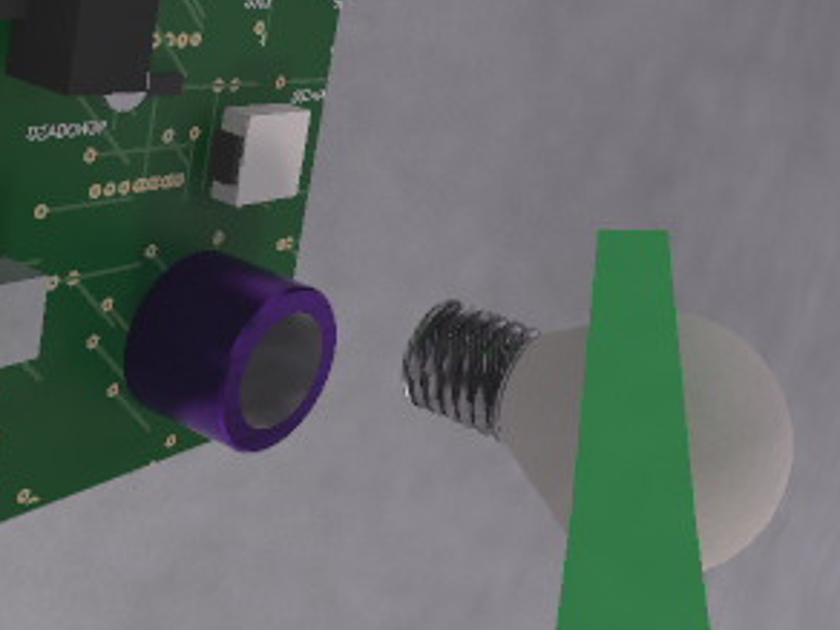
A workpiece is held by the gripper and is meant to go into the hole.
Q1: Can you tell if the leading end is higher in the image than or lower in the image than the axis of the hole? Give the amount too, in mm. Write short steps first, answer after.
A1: Leading end at [432, 350], hole at [282, 370]
Gap along the axis ≈ 13.7 mm
Pushed straight in, it lands at [328, 309]
Its miss has a component of 74.6 px up in the image
Scale that way ≈ 9.62 px/mm
Offset = 74.6 / 9.62 = 7.8 mm
Answer: Higher, 7.8 mm
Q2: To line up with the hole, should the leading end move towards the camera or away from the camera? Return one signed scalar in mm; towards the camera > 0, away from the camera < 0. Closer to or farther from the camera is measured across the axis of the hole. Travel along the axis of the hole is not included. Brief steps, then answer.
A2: Leading end at [432, 350], hole at [282, 370]
Gap along the axis ≈ 13.7 mm
Pushed straight in, it lands at [328, 309]
Its miss has a component of 16.4 px away from the camera
Scale that way ≈ 5.2 px/mm
Offset = 16.4 / 5.2 = 3.2 mm
Answer: 3.2
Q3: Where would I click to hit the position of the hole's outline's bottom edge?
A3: [256, 428]
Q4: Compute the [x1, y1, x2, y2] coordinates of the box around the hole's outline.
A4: [239, 312, 321, 428]
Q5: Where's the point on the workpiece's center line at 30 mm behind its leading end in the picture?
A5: [691, 453]
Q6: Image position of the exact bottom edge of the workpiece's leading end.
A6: [410, 402]
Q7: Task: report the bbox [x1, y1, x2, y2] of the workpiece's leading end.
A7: [399, 298, 464, 403]
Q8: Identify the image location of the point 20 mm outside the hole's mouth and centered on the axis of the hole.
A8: [440, 438]
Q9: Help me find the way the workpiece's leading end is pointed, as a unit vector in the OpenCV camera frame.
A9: [-0.88, -0.28, 0.39]
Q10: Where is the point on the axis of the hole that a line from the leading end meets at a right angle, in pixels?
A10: [388, 416]
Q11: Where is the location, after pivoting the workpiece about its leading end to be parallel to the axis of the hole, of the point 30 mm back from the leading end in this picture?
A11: [691, 453]
